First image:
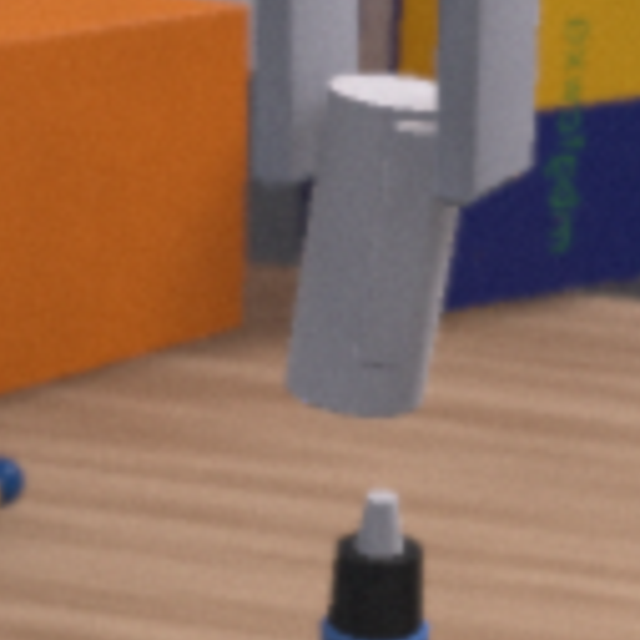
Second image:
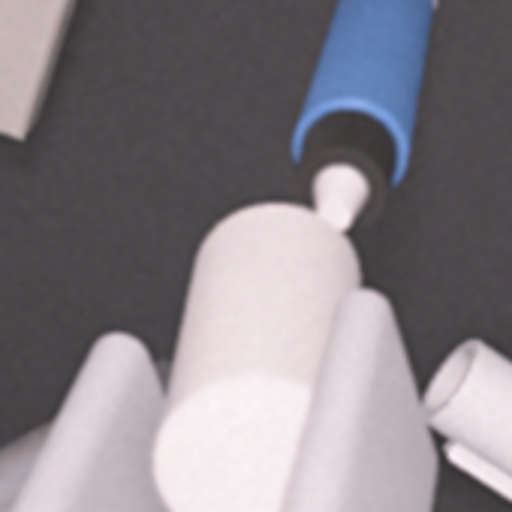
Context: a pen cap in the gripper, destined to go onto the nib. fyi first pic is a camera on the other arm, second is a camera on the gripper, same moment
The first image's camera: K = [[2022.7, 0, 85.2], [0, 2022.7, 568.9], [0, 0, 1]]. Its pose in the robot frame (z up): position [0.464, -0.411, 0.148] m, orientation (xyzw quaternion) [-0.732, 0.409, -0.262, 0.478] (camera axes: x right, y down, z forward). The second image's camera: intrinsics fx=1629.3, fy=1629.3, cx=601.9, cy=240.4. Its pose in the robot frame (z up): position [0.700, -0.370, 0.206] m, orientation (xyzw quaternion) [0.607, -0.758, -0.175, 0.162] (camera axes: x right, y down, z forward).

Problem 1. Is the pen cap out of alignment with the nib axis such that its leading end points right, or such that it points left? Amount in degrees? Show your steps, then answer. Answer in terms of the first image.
Leading end at (353, 393)
20 mm back along its center line: (385, 196)
If it were straight, that would be at (362, 193)
The difference has a component of 23.2 px right
At about 10.62 px/mm, that's 23.2 / 10.62 = 2.2 mm
Its rear end leans asin(2.2 / 20) = 6° that way, so its leading end points left
So: 6° left
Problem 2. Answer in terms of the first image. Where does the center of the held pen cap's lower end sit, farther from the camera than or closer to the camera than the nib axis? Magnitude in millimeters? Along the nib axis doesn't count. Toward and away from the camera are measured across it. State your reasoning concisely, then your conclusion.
The first image: leading end at (353, 393), nib at (381, 496)
The second image: leading end at (278, 277), nib at (334, 216)
Let g be the gap along the axis, d the offset away from the first image's camera, and s the offset to the right in the first image
s ≈ -3.4 mm
In the first image it looks 10.1 mm out along the axis: 0.93 g + 0.37 d = 10.1
In the second image it looks -3.3 mm across the axis (right is positive): -0.79 d + 0.61 s = -3.3
Solving: g = 10.2 mm, d = 1.6 mm
So: 1.6 mm farther
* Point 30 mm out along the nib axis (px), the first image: (398, 200)
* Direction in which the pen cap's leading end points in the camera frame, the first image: [-0.10, 0.90, 0.43]
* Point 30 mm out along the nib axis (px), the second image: (289, 396)
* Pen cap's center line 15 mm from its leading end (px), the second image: (268, 361)
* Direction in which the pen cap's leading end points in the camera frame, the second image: [-0.13, -0.41, 0.90]
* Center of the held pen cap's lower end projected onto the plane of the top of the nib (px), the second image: (294, 223)
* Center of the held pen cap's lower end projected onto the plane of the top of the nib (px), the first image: (348, 488)
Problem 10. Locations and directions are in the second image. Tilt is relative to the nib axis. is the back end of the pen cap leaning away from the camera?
no
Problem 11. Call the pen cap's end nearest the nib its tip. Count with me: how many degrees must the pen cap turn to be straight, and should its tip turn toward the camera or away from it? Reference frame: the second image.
4 degrees, toward the camera.
